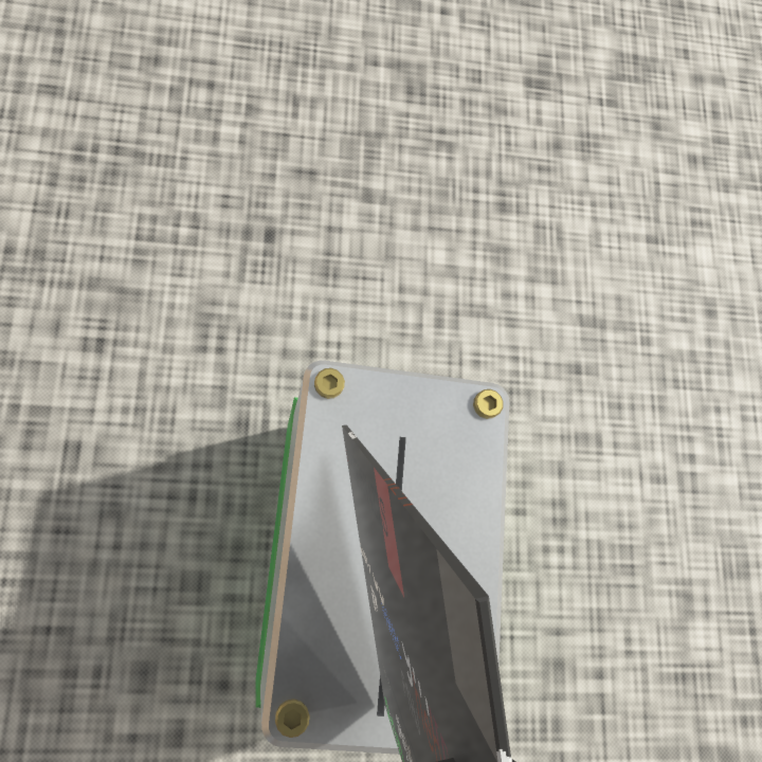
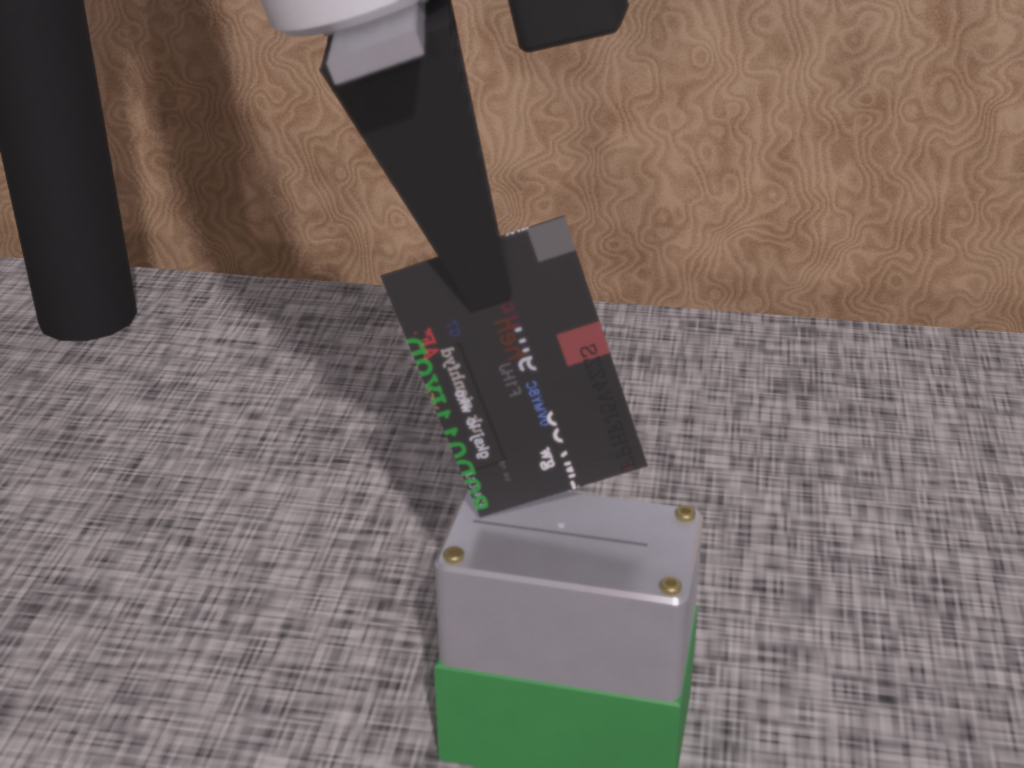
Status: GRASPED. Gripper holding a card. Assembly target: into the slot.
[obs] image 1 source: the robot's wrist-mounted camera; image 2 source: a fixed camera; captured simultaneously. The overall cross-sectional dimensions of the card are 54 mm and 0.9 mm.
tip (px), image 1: (365, 567)
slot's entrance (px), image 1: (392, 569)
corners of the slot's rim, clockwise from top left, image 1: (399, 440), (405, 441), (384, 711), (377, 710)
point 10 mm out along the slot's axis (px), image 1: (402, 569)
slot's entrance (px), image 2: (558, 532)
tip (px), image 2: (563, 491)
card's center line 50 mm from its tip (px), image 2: (512, 354)
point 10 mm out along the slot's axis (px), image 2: (559, 506)
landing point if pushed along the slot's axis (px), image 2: (563, 518)
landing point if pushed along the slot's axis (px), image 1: (358, 567)
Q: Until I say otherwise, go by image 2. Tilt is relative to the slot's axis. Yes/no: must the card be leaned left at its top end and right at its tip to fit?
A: no
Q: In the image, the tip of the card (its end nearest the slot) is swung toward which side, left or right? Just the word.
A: right
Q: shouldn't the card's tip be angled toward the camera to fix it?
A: no
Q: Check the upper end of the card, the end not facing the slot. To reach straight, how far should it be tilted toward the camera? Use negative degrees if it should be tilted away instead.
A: 2°
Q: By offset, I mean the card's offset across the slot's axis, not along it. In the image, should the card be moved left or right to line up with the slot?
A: Left
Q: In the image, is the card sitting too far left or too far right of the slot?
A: Right
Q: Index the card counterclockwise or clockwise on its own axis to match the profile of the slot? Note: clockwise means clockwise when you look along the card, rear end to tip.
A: clockwise
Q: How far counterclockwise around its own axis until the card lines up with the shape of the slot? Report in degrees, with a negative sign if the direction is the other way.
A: -17
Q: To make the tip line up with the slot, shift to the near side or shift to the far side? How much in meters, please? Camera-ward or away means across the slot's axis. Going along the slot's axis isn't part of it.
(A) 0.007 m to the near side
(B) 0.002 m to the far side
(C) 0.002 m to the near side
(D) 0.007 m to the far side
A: A
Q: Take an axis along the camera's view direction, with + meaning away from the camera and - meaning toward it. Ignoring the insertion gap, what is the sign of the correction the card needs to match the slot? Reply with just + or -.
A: -
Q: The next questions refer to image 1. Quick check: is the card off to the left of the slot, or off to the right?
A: It's off to the left.
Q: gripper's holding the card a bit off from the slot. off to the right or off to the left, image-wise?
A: to the left
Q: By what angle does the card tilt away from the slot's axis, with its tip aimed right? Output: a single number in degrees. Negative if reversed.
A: 1
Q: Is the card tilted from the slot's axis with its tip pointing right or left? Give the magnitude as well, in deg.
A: right, 1°
